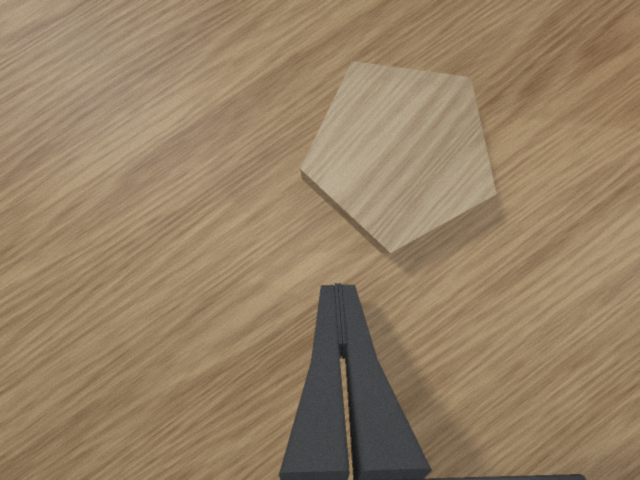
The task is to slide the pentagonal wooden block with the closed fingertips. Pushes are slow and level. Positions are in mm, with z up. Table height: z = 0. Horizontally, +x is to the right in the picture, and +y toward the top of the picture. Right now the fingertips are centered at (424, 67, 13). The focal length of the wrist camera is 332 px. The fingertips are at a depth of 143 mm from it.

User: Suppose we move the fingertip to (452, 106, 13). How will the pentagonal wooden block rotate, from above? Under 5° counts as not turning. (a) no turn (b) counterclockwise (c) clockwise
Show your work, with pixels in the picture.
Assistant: The push goes from (337, 291) to (401, 202).
In the picture, it goes mostly up.
The center of mass is at (396, 156). Projected to the push's height, it's at (399, 153).
The push's line passes right of the center of mass.
Pushing up, right of the center of mass, turns it counterclockwise.
Answer: b

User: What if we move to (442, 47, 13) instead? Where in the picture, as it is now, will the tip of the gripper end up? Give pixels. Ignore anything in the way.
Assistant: (379, 338)
